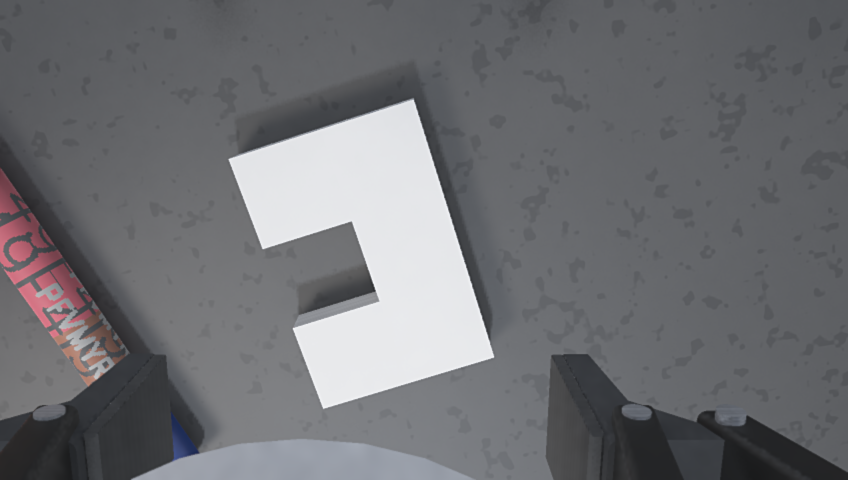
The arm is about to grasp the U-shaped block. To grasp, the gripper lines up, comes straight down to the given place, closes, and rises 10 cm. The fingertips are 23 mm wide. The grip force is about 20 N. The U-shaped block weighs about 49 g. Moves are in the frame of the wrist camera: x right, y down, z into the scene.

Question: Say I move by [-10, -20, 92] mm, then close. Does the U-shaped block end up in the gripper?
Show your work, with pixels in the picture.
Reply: Open fingertips: [239, 282] and [471, 282]
Their height above the table: 2 mm
Way in: a finger hits the U-shaped block at [474, 325].
Answer: No

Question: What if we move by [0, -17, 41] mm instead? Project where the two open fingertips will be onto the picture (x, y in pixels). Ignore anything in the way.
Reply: [226, 305] and [520, 305]

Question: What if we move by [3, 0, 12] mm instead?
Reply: [205, 394] and [554, 394]
